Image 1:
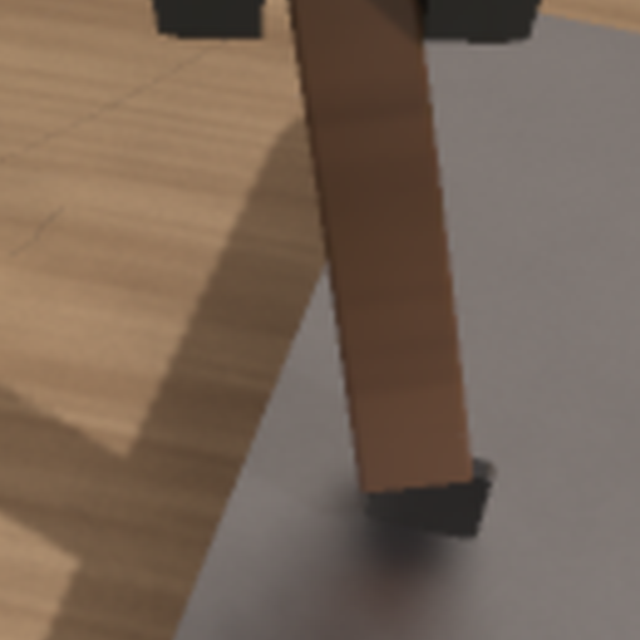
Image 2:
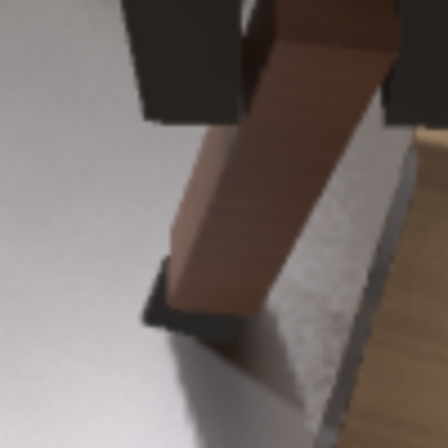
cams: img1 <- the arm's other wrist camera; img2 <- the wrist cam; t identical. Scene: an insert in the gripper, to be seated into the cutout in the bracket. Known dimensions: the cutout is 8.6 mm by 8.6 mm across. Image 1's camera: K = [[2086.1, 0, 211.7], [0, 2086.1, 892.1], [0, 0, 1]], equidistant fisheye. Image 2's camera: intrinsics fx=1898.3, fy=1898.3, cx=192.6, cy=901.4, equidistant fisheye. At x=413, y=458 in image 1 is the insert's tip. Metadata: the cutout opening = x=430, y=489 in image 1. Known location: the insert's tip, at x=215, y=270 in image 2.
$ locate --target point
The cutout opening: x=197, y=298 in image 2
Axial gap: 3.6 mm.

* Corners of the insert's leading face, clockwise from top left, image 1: x=355, y=438, x=465, y=425, x=474, y=480, x=359, y=493
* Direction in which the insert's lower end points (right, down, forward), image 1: [0.16, 0.75, 0.65]
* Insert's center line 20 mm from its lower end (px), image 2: x=258, y=173
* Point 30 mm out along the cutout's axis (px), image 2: x=197, y=65
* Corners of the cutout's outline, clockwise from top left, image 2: x=165, y=253, x=256, y=273, x=230, y=345, x=137, y=324
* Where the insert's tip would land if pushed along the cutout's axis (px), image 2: x=215, y=294
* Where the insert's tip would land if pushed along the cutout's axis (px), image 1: x=409, y=493

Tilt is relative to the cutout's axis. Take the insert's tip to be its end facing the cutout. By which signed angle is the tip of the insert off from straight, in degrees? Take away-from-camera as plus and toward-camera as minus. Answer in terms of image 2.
+15°

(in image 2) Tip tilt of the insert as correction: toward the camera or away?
As correction, the tip should be tilted 15° toward the camera.

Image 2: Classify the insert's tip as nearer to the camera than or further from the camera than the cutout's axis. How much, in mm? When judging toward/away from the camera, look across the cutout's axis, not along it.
0.4 mm further

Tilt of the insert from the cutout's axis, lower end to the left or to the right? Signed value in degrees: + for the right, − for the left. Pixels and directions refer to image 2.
-9

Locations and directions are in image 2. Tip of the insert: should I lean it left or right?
Right.

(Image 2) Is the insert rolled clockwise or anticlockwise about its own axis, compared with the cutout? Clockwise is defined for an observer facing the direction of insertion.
Anticlockwise

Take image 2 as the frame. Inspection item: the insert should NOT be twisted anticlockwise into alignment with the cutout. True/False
True

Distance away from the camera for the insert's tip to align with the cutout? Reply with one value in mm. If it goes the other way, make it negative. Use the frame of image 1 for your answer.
0.6
